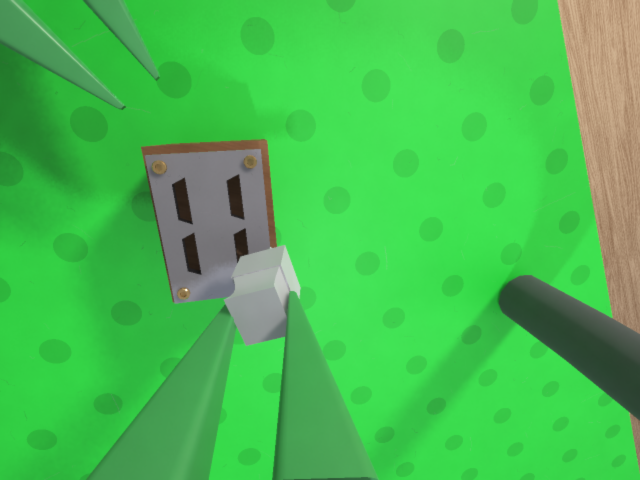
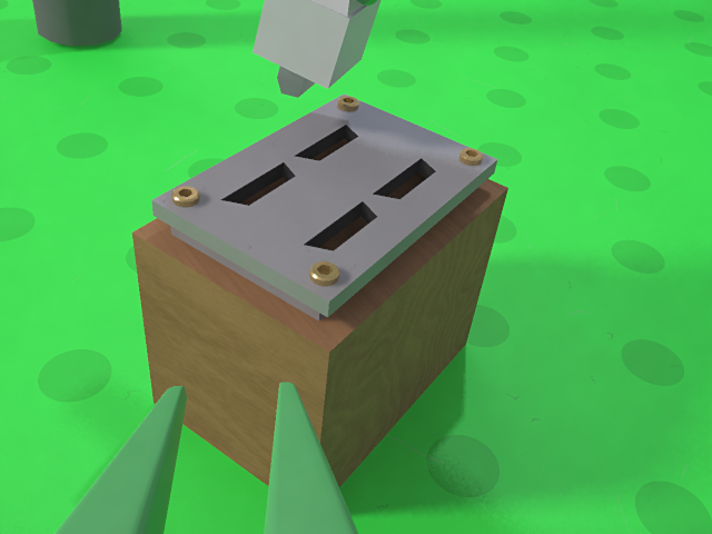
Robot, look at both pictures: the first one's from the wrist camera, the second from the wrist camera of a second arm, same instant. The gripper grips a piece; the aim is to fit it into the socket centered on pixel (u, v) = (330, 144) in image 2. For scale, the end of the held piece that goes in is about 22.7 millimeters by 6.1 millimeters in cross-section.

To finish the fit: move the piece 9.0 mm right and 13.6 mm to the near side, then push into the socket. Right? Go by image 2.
Not yet. Tilt the piece's back end 12 degrees left, pivoting on its tip. Turn it 14 degrees clockwise, as seen from its back end. Then make that move, and slide it straight in.
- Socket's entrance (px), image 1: [241, 249]
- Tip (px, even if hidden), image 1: [273, 262]
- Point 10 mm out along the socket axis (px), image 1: [241, 256]
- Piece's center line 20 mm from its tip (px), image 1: [268, 284]
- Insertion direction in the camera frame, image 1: [-0.18, -0.30, 0.94]
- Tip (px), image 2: [300, 86]
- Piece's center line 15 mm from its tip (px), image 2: [314, 36]
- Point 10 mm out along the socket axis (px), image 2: [332, 110]
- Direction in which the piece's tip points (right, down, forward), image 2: [-0.30, 0.72, 0.63]
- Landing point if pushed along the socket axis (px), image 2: [298, 116]
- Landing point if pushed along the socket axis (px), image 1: [272, 256]
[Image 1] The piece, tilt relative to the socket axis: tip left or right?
Right
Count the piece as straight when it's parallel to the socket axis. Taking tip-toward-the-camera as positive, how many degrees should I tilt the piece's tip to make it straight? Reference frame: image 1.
-7 degrees
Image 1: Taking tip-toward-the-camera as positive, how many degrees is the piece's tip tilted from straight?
7 degrees
